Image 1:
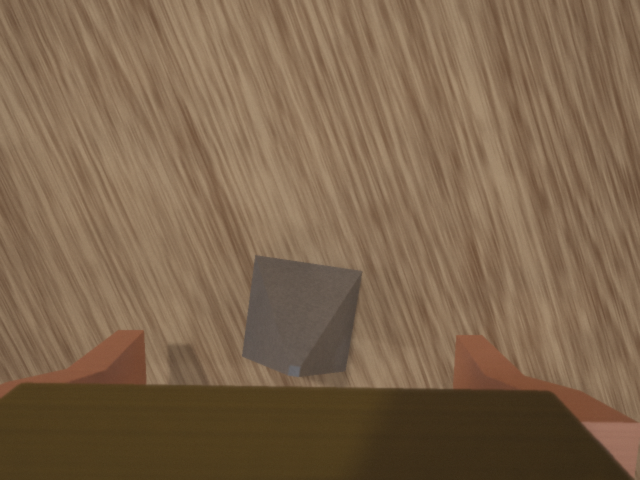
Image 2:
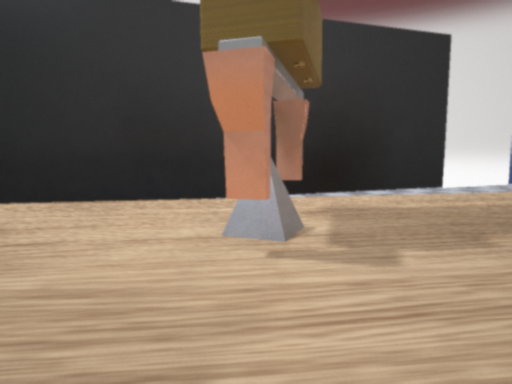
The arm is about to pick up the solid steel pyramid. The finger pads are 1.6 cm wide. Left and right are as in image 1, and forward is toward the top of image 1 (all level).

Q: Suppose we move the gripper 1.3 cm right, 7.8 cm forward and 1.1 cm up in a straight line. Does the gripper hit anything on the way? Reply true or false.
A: false
